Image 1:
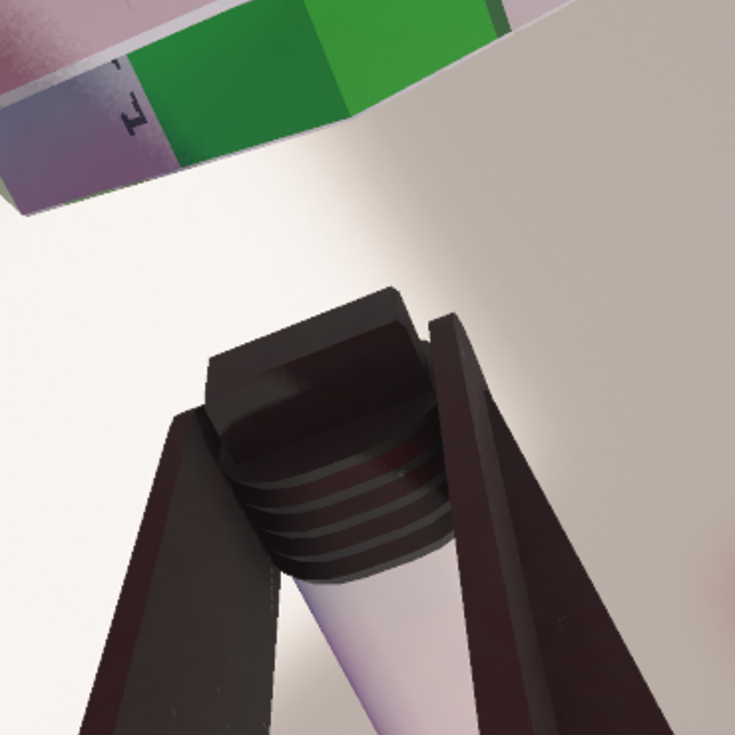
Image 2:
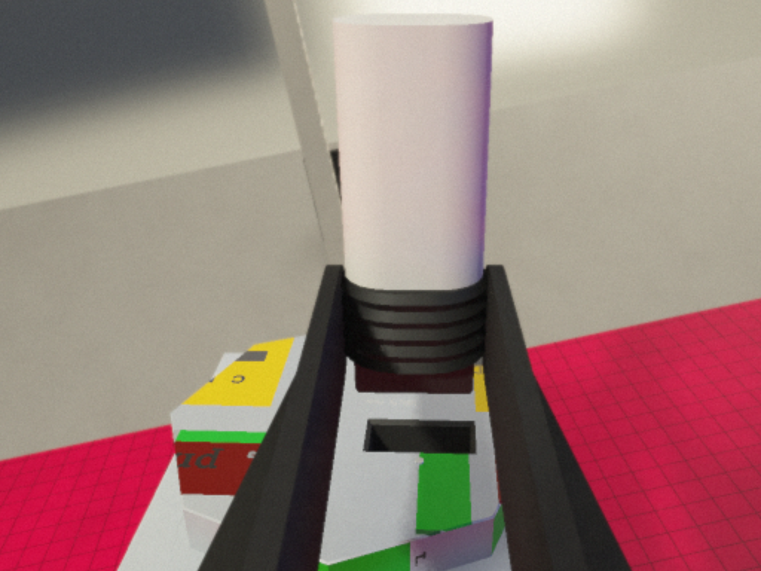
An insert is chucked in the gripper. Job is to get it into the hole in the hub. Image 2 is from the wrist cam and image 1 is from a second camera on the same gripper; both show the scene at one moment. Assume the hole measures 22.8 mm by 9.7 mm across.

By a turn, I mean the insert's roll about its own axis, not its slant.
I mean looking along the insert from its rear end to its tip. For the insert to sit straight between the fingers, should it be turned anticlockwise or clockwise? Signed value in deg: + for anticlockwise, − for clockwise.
2
